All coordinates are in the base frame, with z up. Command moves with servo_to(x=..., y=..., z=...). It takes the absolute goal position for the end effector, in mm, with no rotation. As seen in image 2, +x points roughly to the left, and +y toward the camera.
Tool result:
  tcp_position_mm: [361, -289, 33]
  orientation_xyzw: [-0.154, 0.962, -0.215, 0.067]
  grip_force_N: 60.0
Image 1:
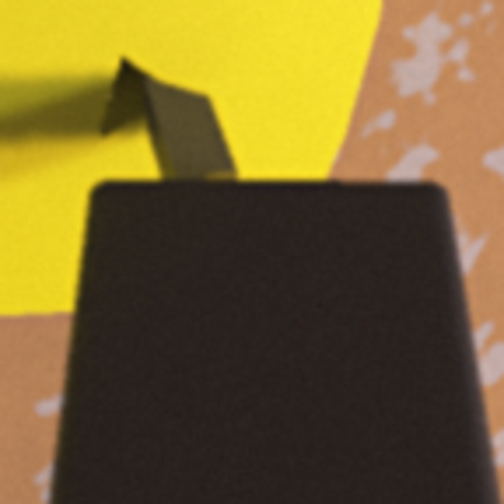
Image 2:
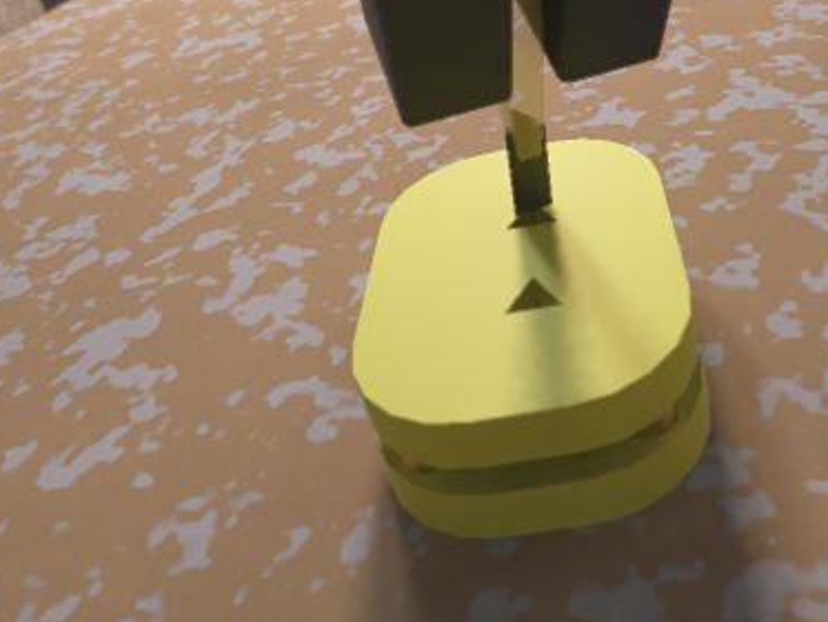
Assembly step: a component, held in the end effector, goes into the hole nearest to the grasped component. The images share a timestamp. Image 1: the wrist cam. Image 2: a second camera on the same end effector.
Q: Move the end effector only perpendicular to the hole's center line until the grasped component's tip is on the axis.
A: servo_to(x=361, y=-287, z=33)
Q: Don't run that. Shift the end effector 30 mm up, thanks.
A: servo_to(x=361, y=-289, z=63)
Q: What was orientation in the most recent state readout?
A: [-0.154, 0.962, -0.215, 0.067]
